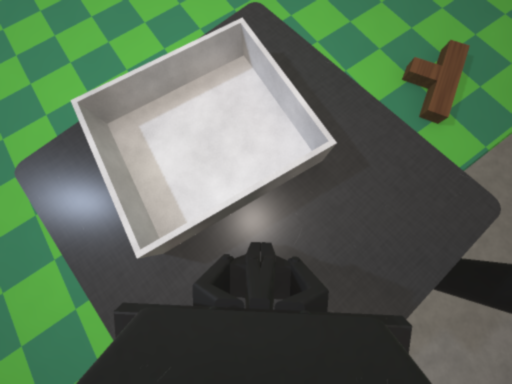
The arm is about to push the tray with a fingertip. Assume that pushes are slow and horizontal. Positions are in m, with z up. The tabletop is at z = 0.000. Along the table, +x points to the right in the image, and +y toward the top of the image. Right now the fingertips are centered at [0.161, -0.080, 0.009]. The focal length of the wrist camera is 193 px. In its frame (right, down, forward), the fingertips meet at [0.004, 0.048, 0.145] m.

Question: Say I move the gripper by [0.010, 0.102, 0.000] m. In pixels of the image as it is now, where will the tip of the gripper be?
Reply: [271, 132]

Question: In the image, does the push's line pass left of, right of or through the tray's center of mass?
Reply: Right of it

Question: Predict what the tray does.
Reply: It slides, and turns counterclockwise by about 30° (seen from above).
